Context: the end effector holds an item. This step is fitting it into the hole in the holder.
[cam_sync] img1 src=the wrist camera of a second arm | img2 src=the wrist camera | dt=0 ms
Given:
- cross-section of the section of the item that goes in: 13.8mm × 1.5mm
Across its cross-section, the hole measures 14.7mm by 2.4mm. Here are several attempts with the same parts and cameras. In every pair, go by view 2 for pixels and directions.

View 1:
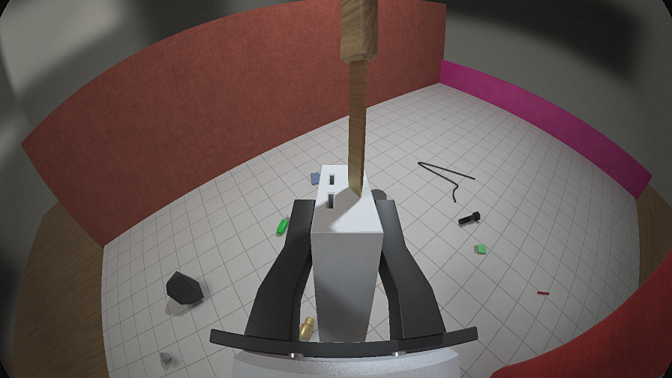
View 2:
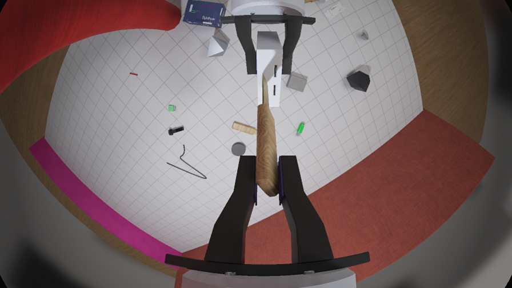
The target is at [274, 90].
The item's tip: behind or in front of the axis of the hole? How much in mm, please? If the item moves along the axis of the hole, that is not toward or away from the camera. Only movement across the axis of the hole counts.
17.8 mm in front
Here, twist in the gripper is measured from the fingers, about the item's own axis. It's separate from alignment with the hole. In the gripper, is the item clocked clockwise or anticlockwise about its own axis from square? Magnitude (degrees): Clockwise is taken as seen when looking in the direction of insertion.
21 deg anticlockwise
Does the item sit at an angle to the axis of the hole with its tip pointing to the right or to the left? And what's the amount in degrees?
0 deg

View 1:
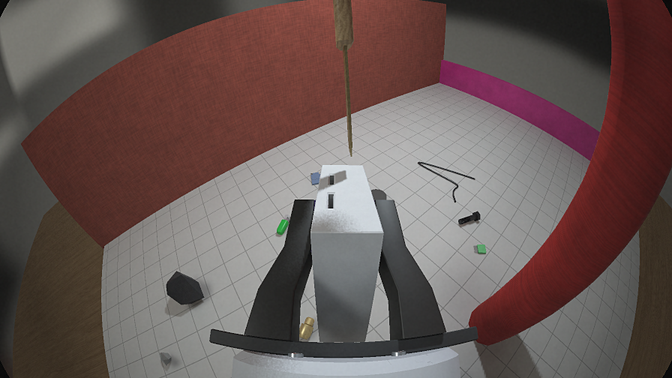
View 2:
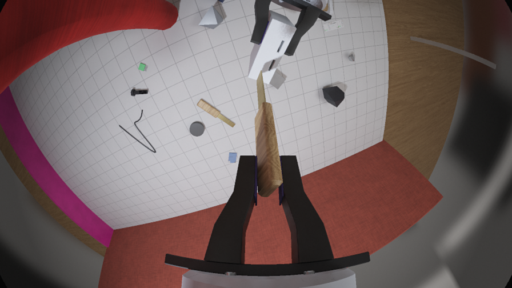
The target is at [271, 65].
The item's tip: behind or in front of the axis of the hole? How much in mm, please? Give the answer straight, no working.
5.6 mm behind
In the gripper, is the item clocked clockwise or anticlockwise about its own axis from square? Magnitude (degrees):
20 deg clockwise
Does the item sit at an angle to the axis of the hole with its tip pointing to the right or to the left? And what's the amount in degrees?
3 deg left
